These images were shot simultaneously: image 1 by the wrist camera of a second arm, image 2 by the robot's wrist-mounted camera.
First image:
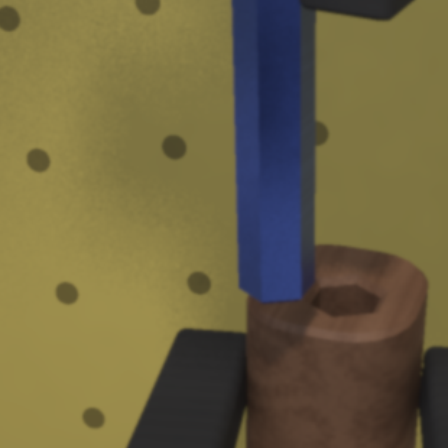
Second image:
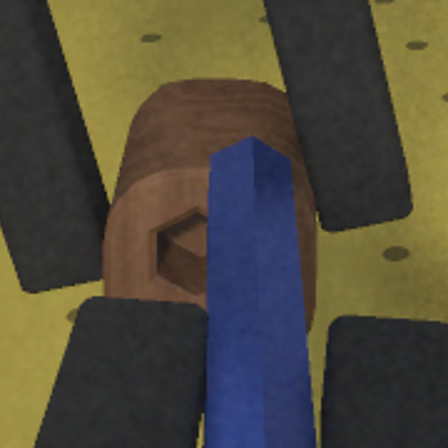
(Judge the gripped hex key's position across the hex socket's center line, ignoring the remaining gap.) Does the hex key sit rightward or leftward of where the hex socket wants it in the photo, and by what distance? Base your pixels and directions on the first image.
Leftward, 8 mm
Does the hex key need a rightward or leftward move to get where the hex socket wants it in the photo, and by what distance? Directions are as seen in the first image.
Rightward, 8 mm
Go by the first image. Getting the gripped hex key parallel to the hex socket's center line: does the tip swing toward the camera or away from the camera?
away
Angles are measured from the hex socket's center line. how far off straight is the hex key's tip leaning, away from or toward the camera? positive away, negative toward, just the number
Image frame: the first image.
-2°
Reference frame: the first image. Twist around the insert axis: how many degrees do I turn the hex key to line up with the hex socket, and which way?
3°, counterclockwise
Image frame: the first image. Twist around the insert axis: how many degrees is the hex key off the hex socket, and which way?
3°, clockwise
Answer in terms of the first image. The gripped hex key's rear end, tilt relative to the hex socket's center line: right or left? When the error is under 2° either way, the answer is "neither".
neither
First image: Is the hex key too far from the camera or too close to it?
Too close to the camera, by 9 mm.
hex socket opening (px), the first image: x=345, y=295
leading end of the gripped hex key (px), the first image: x=277, y=288
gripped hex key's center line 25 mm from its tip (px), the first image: x=274, y=66
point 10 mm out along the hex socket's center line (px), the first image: x=349, y=219
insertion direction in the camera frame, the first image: [-0.06, 0.93, 0.37]
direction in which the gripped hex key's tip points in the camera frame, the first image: [-0.03, 0.94, 0.34]
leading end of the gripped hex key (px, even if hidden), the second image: x=249, y=176
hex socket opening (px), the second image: x=196, y=258
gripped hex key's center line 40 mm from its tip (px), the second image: x=256, y=401
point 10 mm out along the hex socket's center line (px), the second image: x=191, y=304
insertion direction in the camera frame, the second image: [-0.05, -0.26, 0.96]
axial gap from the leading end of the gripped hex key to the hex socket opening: 6 mm
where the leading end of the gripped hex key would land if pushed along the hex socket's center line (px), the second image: x=250, y=153
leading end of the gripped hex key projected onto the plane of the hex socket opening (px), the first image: x=276, y=333
